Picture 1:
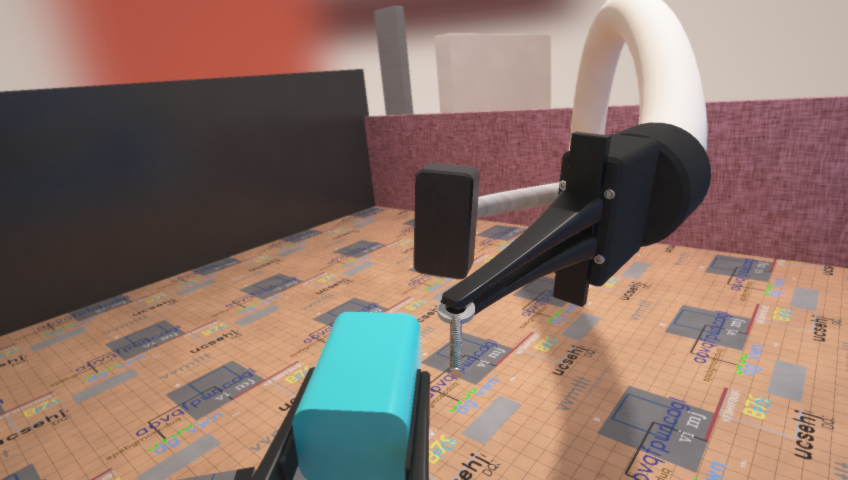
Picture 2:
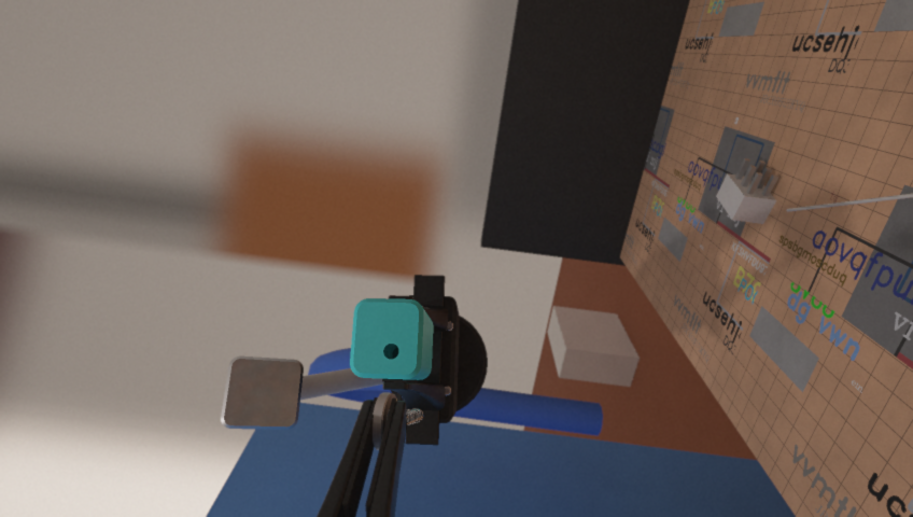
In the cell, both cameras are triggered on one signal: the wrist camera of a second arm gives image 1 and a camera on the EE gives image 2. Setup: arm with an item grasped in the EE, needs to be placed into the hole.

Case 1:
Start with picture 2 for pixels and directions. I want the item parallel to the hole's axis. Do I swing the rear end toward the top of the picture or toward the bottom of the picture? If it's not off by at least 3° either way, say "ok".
ok
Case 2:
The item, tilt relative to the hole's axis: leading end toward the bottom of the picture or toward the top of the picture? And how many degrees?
down, 0.8°
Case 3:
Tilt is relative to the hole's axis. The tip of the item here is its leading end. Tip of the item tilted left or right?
Right
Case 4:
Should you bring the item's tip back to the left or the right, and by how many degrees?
The left, 8.5°
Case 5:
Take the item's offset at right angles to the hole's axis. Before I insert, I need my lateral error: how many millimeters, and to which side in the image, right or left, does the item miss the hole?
8.1 mm, right
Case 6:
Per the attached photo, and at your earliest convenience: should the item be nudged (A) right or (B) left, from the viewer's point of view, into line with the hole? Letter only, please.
B
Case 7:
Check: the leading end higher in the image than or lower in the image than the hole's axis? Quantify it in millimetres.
lower, 18.4 mm
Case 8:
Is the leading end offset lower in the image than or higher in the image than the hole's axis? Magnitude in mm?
lower, 18.4 mm
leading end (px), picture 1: (455, 373)
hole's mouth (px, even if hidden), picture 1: (393, 347)
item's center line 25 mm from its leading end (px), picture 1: (455, 317)
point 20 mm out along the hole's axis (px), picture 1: (400, 310)
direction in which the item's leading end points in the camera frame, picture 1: [-0.06, 0.53, -0.84]
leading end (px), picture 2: (417, 415)
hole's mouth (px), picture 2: (391, 351)
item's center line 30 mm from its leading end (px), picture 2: (384, 421)
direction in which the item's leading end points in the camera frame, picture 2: [0.19, 0.24, 0.95]
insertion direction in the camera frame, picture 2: [0.04, 0.23, 0.97]
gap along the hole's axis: 0.4 mm
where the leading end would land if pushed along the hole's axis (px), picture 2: (417, 415)
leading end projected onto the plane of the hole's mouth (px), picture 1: (455, 374)
